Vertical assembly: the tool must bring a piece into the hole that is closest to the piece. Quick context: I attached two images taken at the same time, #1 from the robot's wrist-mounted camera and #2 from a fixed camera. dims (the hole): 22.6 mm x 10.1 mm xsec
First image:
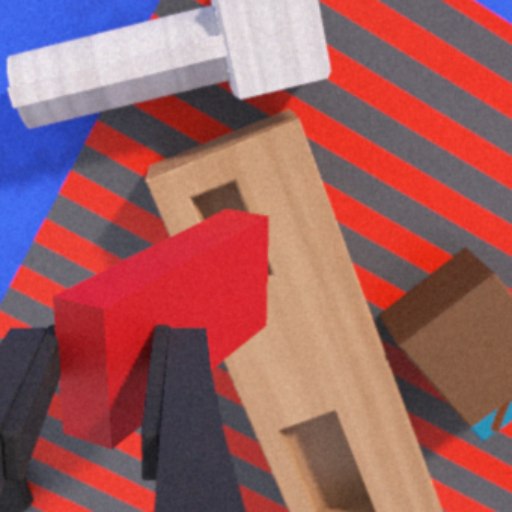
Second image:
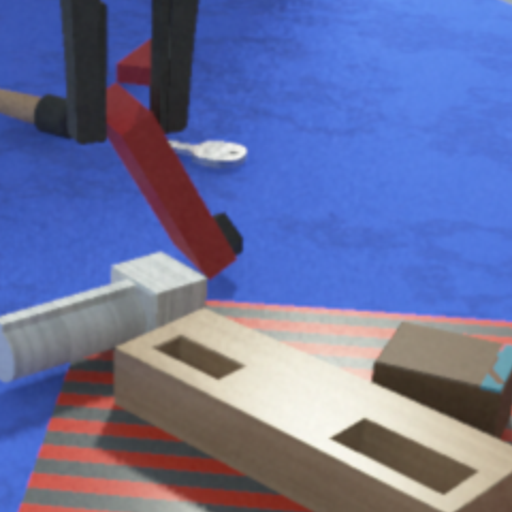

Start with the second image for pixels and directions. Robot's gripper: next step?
Tilt the piece's tail end 26.6° right and 17.5° away from the camera, pivoting on its tip. Roll it 22.2° counterclockwise, as seen from its tail end. Shift the piece 3 mm toward the camera. Then slide it straight in.
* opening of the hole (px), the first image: (232, 237)
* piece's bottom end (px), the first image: (246, 268)
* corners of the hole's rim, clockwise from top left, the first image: (190, 199), (235, 181), (272, 275), (229, 291)
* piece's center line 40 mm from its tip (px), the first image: (114, 353)
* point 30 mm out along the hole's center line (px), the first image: (239, 283)
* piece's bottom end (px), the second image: (204, 251)
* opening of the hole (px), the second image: (198, 356)
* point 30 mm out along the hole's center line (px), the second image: (204, 250)
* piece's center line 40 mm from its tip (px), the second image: (132, 132)
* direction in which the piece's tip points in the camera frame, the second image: [0.47, 0.63, 0.62]
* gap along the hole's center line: 28 mm
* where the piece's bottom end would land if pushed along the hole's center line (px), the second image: (199, 351)
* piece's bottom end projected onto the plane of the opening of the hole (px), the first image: (238, 227)
